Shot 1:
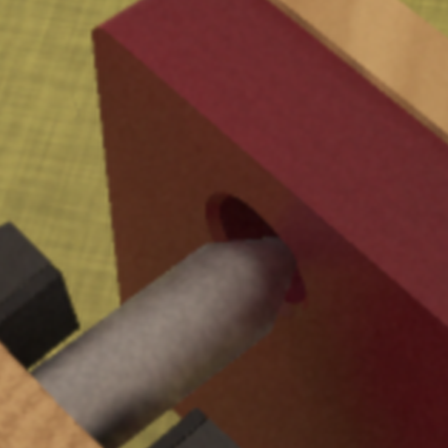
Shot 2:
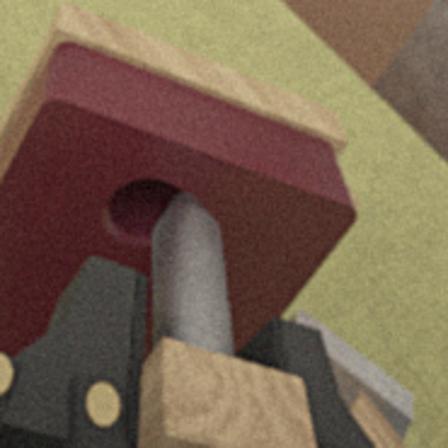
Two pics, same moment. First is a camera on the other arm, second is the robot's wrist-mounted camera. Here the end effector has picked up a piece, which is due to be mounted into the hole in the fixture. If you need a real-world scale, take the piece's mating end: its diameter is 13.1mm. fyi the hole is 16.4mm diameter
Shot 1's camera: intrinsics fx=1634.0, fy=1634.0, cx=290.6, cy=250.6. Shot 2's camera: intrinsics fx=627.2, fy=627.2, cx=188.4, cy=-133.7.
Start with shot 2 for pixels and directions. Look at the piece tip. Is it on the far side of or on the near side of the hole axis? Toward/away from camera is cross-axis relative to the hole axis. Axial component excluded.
near side
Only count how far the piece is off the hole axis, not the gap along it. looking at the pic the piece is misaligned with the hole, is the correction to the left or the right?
to the left
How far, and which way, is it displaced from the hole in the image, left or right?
7.7 mm right
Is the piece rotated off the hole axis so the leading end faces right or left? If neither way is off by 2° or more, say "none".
none
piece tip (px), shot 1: (284, 253)
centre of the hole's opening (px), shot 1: (255, 255)
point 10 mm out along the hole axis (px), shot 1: (195, 300)
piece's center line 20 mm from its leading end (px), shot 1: (159, 347)
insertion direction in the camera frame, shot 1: [0.73, -0.55, 0.41]
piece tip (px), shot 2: (184, 201)
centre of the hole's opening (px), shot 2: (147, 213)
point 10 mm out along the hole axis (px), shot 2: (147, 258)
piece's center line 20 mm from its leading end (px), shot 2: (190, 296)
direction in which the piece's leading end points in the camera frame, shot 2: [-0.06, -0.34, 0.94]
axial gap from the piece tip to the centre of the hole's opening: 0.2 mm
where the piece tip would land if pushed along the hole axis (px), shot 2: (184, 200)
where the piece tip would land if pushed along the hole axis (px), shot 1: (285, 252)
